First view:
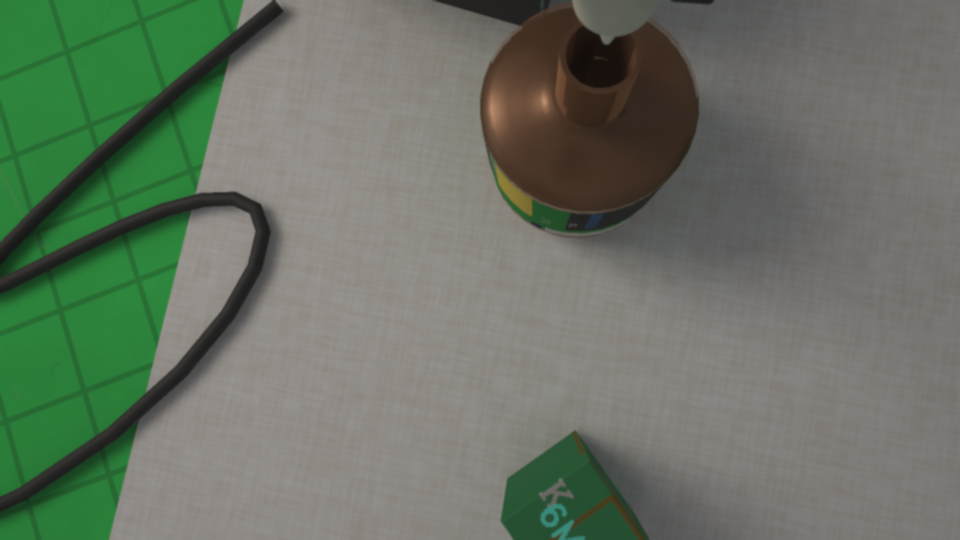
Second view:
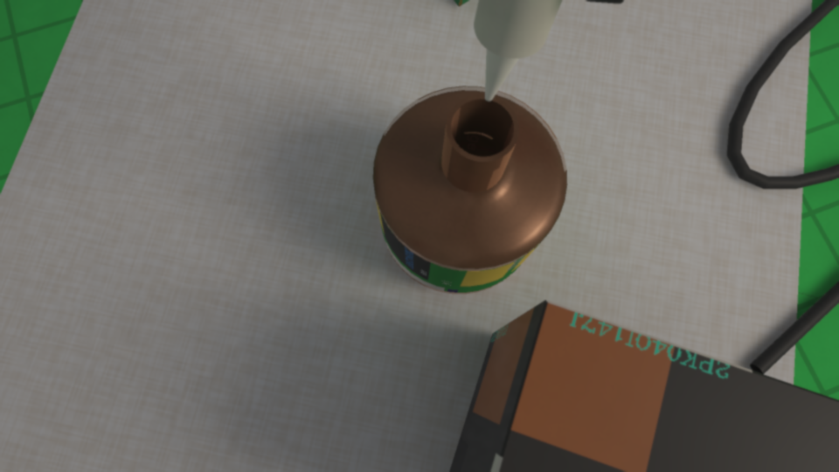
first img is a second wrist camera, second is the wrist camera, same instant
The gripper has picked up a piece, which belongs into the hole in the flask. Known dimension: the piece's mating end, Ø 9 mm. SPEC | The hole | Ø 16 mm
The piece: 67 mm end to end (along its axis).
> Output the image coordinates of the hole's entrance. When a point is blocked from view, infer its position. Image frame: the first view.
[600, 54]
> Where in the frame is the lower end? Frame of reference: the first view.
[606, 40]
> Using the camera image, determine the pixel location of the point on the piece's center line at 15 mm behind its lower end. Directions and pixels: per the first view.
[611, 12]
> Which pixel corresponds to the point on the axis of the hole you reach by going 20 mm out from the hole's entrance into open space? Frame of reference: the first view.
[612, 10]
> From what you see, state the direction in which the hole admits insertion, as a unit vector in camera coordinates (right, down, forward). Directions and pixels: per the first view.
[0.08, 0.10, 0.99]
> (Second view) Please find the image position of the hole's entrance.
[482, 127]
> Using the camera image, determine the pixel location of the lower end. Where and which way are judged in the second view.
[488, 97]
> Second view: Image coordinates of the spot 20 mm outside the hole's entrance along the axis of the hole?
[493, 87]
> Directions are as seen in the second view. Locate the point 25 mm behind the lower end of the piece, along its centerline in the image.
[512, 22]
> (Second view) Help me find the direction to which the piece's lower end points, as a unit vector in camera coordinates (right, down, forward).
[-0.07, 0.36, 0.93]
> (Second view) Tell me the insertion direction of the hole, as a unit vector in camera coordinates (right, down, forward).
[-0.01, 0.25, 0.97]
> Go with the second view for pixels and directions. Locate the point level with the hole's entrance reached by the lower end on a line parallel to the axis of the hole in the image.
[482, 120]
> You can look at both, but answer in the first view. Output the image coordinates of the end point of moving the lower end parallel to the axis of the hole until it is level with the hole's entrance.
[600, 63]
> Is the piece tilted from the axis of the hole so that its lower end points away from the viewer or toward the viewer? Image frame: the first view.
away
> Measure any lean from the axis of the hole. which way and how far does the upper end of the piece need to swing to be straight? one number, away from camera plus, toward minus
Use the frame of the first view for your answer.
+7°
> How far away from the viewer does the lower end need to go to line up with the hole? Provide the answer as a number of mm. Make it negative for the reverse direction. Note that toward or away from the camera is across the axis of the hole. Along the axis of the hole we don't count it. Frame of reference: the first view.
2.0
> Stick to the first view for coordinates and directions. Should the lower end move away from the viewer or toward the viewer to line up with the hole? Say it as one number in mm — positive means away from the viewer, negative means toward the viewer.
2.0
